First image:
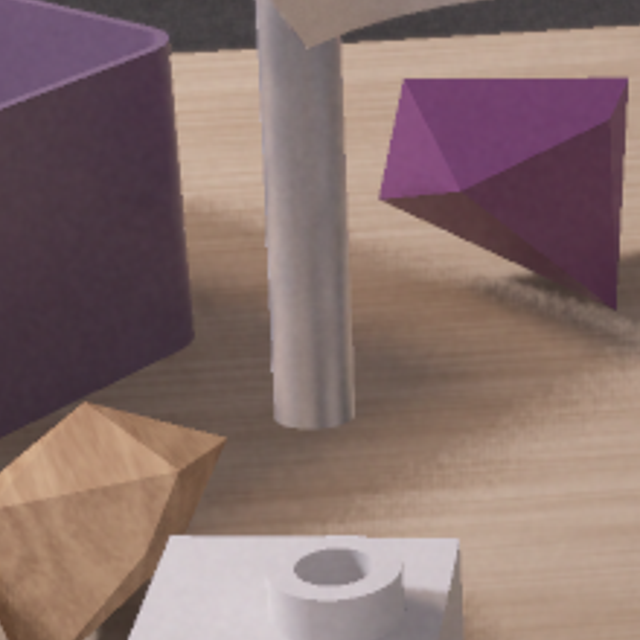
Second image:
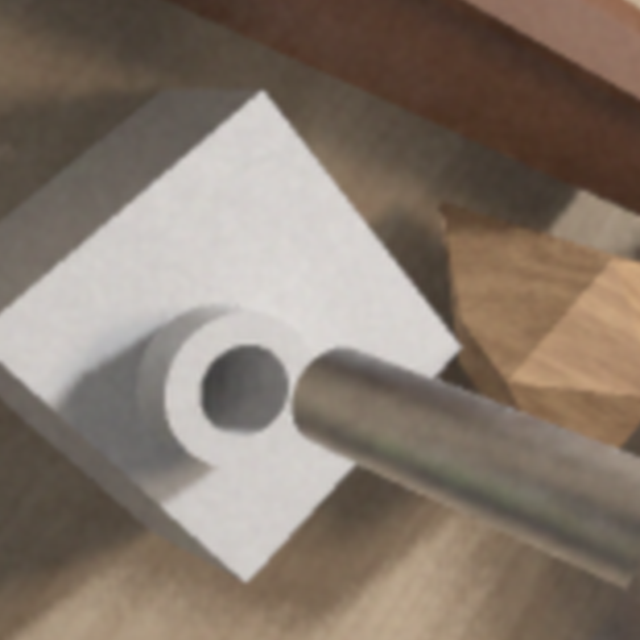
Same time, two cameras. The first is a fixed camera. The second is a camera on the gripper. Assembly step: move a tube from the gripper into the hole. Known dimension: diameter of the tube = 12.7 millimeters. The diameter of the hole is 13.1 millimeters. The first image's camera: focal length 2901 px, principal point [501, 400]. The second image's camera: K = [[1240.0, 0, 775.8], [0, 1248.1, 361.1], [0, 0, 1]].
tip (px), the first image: [315, 416]
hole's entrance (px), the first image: [334, 566]
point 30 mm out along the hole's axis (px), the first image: [322, 401]
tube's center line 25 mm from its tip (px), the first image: [308, 262]
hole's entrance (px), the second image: [245, 390]
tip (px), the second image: [337, 396]
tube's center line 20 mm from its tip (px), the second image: [443, 441]
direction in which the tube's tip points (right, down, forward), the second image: [-0.80, -0.24, 0.55]
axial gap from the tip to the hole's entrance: 30.1 mm
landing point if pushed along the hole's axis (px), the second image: [221, 360]
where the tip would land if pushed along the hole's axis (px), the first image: [326, 583]

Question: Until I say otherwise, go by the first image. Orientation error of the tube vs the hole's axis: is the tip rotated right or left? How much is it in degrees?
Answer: 1.4° left

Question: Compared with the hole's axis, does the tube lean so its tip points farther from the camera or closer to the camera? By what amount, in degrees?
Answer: 7.6° closer

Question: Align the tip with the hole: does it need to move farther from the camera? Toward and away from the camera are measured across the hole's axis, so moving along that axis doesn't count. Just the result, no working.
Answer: yes
